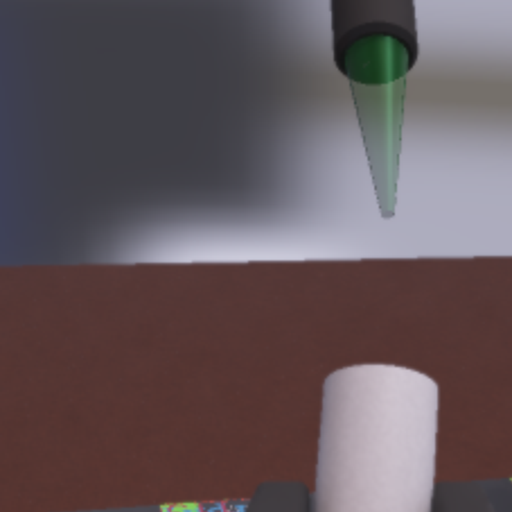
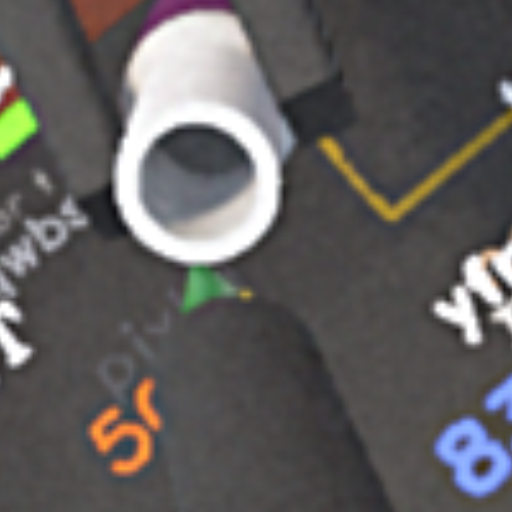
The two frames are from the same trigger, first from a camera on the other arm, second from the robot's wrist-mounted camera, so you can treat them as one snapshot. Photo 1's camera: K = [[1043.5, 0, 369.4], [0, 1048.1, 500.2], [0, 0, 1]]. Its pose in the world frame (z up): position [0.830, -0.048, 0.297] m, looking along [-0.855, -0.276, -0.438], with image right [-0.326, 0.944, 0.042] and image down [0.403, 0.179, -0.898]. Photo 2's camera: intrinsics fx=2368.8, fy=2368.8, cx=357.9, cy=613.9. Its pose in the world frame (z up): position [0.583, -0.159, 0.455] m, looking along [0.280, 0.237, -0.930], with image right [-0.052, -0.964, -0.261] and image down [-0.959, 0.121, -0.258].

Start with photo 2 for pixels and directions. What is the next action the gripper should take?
Tilt the held dispenser's tail end 8 deg to the left, pivoting on its tip. Move the held dispenser 1.5 mm to the left and 1.3 mm toward the top of the picture. Then slide it straight in.
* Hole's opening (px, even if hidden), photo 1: [381, 388]
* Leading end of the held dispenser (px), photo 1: [387, 214]
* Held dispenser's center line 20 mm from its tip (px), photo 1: [379, 107]
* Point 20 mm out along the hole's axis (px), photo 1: [389, 263]
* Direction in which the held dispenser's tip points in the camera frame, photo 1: [0.06, 0.94, -0.33]
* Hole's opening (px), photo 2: [197, 183]
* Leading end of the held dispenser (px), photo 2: [200, 274]
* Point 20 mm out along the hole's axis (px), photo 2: [188, 234]
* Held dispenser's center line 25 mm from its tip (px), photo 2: [229, 357]
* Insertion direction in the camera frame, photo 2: [-0.02, -0.41, 0.91]
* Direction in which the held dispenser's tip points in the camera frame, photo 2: [-0.15, -0.40, 0.90]
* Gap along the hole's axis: 29.3 mm
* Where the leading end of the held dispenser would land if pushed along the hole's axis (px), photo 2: [212, 195]
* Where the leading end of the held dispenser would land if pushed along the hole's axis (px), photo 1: [375, 392]

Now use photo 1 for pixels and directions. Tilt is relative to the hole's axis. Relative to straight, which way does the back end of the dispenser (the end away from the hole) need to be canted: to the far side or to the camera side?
Camera side
